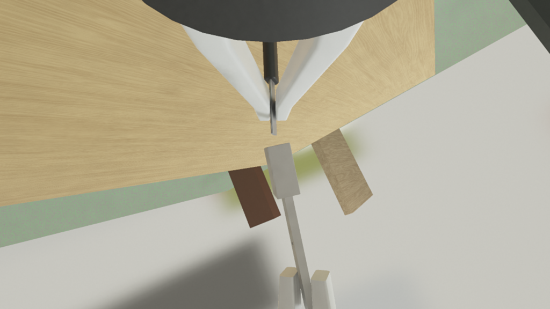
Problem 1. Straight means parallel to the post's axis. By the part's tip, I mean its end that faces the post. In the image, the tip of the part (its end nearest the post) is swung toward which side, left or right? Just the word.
left
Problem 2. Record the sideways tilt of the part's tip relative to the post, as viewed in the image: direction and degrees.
Left, 9°
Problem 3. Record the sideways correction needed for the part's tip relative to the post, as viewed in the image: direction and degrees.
Right, 9°
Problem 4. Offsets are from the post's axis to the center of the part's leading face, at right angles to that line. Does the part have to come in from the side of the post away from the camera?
No
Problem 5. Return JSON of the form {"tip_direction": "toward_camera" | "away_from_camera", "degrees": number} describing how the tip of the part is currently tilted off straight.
{"tip_direction": "toward_camera", "degrees": 7}
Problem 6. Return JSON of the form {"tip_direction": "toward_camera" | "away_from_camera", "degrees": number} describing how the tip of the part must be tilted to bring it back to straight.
{"tip_direction": "away_from_camera", "degrees": 7}
